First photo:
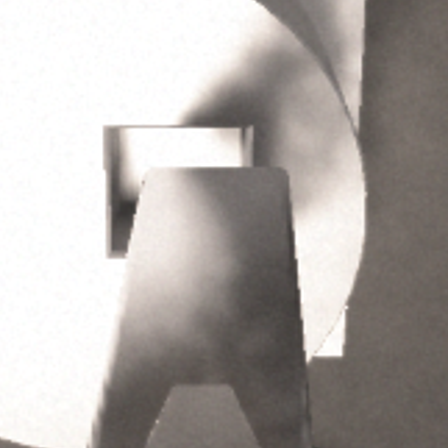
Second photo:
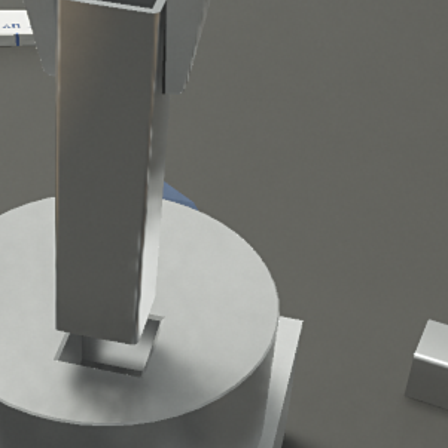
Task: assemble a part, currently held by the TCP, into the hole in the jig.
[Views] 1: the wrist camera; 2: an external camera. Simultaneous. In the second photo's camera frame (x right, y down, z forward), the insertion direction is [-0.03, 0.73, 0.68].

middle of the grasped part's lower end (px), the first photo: (216, 232)
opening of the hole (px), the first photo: (177, 193)
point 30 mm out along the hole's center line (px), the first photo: (174, 286)
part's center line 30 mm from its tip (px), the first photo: (210, 339)
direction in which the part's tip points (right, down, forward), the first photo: [0.07, -0.41, 0.91]
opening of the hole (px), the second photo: (110, 338)
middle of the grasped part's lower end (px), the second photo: (105, 310)
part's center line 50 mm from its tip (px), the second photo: (113, 128)
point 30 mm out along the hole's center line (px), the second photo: (111, 243)
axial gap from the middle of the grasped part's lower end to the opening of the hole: 14.2 mm
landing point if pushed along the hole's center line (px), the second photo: (104, 353)
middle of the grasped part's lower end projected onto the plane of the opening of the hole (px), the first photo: (214, 192)

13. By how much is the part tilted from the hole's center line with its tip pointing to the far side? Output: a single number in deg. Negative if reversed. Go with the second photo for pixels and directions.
-2

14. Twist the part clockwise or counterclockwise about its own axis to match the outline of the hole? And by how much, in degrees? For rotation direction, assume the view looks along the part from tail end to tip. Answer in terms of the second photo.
clockwise, 1°

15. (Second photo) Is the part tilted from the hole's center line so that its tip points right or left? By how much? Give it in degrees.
left, 1°

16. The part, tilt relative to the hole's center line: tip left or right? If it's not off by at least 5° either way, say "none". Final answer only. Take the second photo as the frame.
none

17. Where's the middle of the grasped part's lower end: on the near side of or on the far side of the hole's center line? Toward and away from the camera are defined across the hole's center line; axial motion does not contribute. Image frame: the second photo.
near side

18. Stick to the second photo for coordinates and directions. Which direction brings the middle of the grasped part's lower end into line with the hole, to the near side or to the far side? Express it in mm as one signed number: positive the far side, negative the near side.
+5.5

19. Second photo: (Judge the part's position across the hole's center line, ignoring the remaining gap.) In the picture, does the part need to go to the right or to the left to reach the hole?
It needs to go to the right.

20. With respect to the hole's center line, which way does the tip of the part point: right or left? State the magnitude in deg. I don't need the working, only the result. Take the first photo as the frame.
right, 2°

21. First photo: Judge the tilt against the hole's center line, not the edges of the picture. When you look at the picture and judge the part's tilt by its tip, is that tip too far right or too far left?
The tip is too far right.
